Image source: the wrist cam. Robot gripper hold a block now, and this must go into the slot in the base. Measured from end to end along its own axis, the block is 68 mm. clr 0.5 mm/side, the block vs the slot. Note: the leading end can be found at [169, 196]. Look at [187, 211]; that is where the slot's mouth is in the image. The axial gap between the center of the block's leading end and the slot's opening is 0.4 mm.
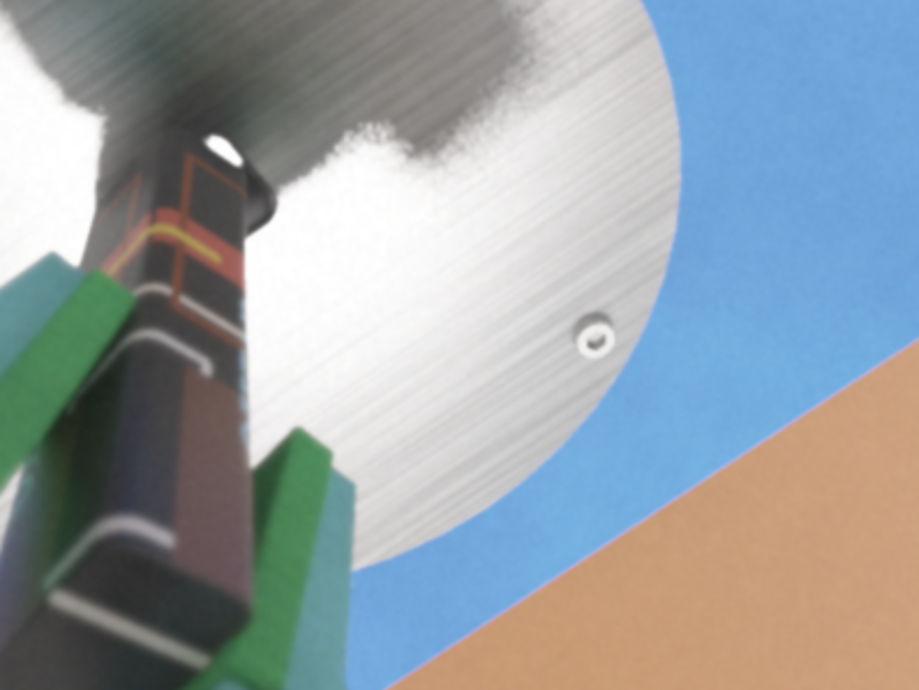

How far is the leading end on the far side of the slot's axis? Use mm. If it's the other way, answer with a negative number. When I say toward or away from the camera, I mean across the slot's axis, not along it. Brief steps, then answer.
Leading end at [169, 196], slot at [187, 211]
Gap along the axis ≈ 0.4 mm
Pushed straight in, it lands at [169, 195]
Its miss has a component of 14.2 px towards the camera
Scale that way ≈ 6.97 px/mm
Offset = 14.2 / 6.97 = 2.0 mm
Final answer: -2.0
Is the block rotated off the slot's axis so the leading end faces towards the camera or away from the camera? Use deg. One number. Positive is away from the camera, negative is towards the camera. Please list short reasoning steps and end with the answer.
Leading end at [169, 196]
50 mm back along its center line: [133, 473]
If it were straight, that would be at [121, 463]
The difference has a component of 9.4 px away from the camera
At about 9.96 px/mm, that's 9.4 / 9.96 = 0.9 mm
Its tail end leans asin(0.9 / 50) = 1° that way, so its leading end points towards the camera
Final answer: -1
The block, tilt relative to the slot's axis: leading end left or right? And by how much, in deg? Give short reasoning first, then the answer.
Leading end at [169, 196]
50 mm back along its center line: [133, 473]
If it were straight, that would be at [121, 463]
The difference has a component of 12.9 px right
At about 12.48 px/mm, that's 12.9 / 12.48 = 1.0 mm
Its tail end leans asin(1.0 / 50) = 1° that way, so its leading end points left
Final answer: left, 1°
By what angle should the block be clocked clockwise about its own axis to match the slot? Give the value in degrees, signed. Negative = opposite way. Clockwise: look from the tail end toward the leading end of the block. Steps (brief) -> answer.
Across its leading end, its midline runs from [127, 169] to [209, 222]
Matched to the slot, that would run from [137, 160] to [200, 230]
So it's rolled about 15° counterclockwise
Final answer: 15
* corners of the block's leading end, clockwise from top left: [171, 118], [253, 174], [167, 270], [83, 219]
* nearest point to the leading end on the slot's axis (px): [187, 212]
